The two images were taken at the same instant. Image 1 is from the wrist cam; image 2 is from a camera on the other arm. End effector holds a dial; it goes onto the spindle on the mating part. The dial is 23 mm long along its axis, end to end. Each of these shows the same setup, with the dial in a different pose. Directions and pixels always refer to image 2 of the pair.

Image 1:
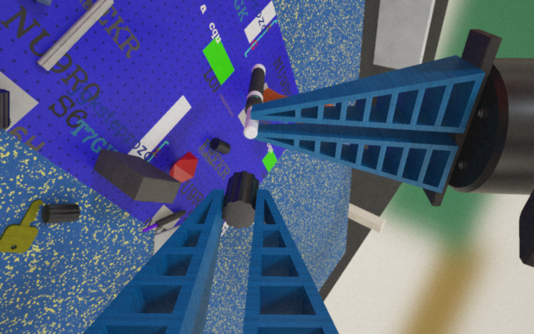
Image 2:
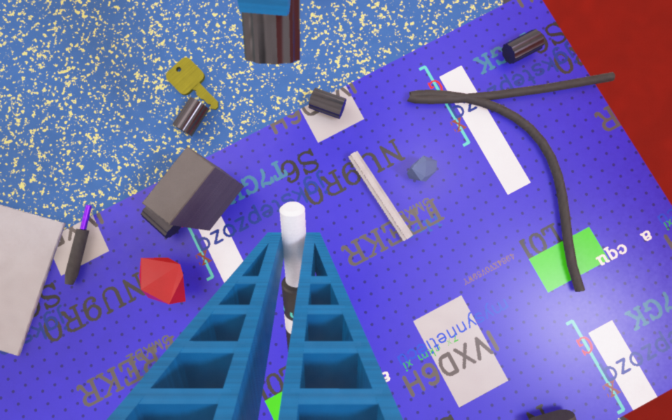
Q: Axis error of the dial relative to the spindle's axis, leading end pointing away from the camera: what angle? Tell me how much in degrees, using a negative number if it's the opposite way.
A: 0

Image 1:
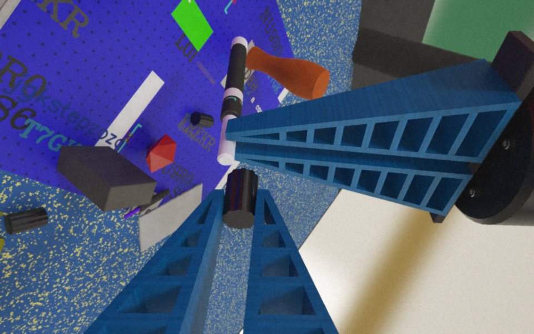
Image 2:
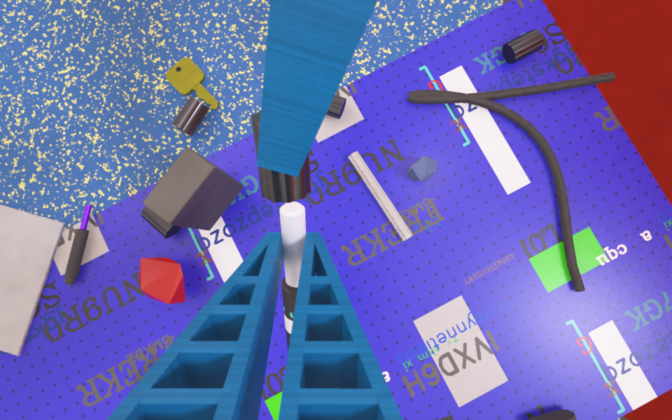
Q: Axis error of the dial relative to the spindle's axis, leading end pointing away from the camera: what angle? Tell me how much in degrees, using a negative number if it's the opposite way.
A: -1

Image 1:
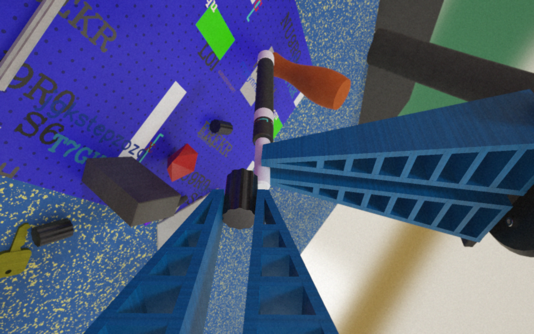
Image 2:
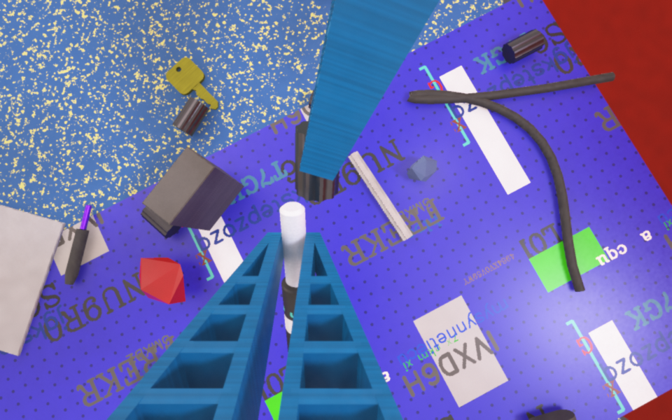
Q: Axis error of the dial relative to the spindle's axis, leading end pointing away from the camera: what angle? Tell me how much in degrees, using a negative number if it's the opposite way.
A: 1

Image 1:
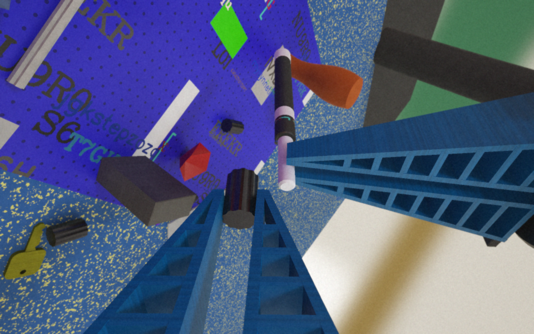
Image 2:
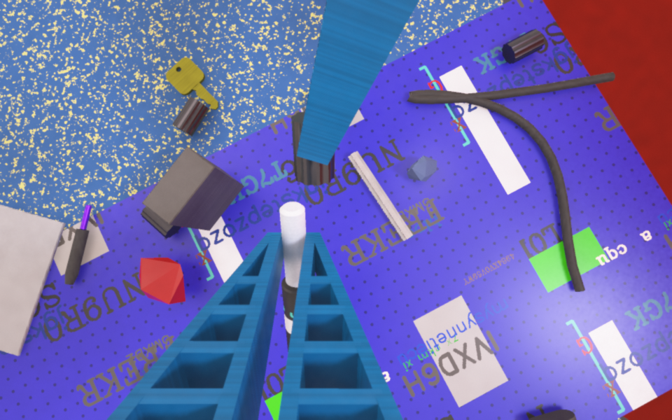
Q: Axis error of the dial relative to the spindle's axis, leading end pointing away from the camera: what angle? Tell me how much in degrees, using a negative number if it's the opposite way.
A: 0

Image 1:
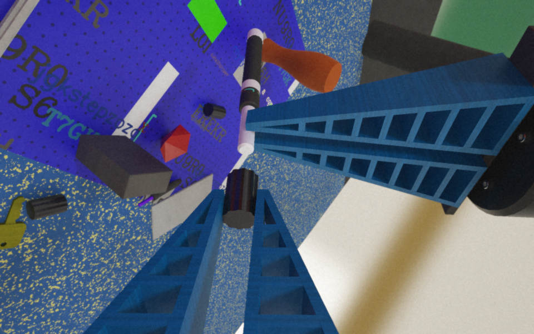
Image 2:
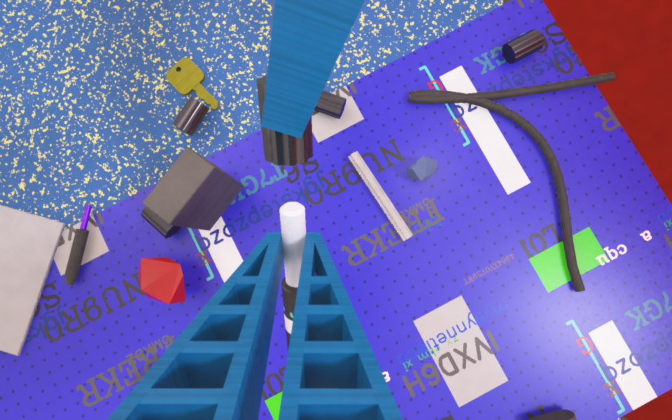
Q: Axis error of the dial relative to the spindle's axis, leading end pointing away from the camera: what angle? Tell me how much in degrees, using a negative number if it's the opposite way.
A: 0
